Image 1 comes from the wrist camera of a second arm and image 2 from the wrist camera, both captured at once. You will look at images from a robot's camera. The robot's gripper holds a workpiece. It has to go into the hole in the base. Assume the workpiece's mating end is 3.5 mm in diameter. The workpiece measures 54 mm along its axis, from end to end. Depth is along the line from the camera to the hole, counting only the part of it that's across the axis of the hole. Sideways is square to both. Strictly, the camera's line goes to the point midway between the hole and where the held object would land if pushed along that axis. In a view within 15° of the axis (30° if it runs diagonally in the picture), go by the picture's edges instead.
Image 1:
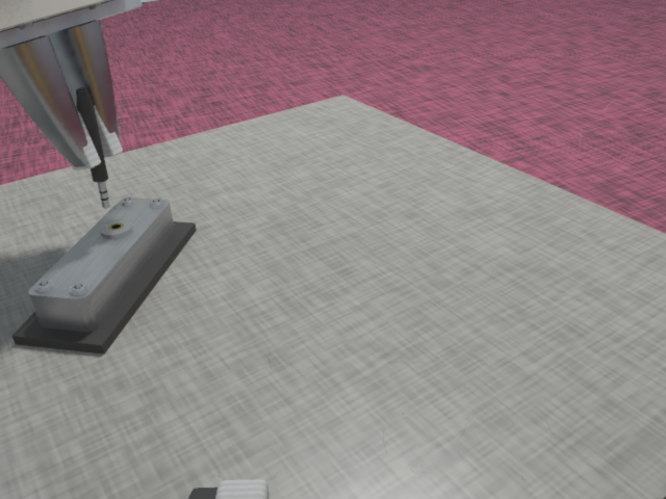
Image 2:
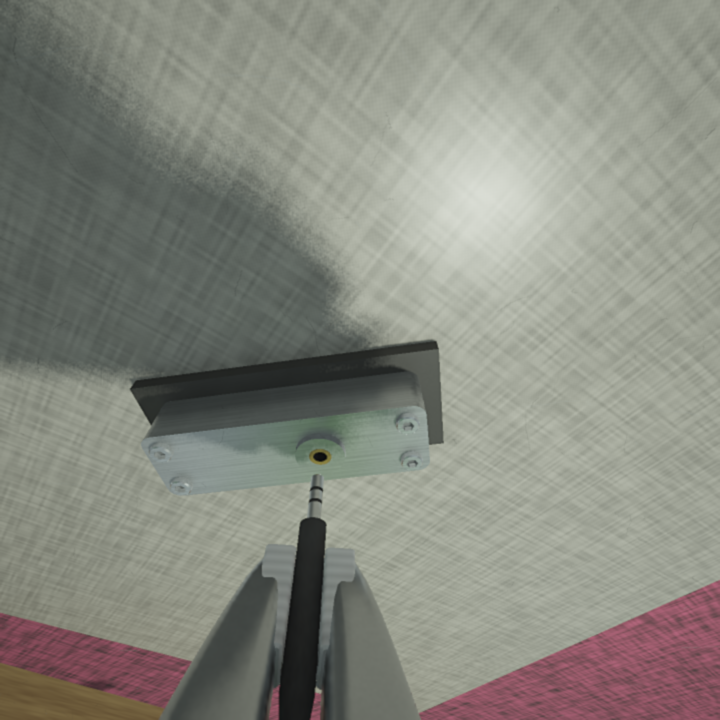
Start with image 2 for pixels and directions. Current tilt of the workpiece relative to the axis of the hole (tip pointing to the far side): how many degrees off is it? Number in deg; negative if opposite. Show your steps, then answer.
Tip at (317, 476)
30 mm back along its center line: (306, 594)
If it were straight, that would be at (307, 590)
The difference has a component of 4.5 px to the far side
At about 2.43 px/mm, that's 4.5 / 2.43 = 1.9 mm
Its tail end leans asin(1.9 / 30) = 4° that way, so its tip points to the near side
So: -4

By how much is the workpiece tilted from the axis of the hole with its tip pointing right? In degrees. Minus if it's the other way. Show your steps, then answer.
Tip at (317, 476)
30 mm back along its center line: (306, 594)
If it were straight, that would be at (307, 590)
The difference has a component of 0.1 px left
At about 4.75 px/mm, that's 0.1 / 4.75 = 0.0 mm
Its tail end leans asin(0.0 / 30) = 0° that way
So: 0

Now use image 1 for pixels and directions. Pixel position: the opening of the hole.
(116, 226)

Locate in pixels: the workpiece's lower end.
(106, 207)

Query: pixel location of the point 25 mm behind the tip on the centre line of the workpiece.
(95, 156)

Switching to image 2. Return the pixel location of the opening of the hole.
(320, 456)

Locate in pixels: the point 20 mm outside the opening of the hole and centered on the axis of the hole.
(314, 516)

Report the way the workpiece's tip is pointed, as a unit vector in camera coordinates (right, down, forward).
[0.00, -0.61, 0.79]

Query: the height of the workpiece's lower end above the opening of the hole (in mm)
9.7 mm

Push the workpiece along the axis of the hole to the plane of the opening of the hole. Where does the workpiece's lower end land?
(320, 450)

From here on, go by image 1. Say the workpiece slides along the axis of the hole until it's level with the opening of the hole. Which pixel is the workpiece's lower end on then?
(111, 225)
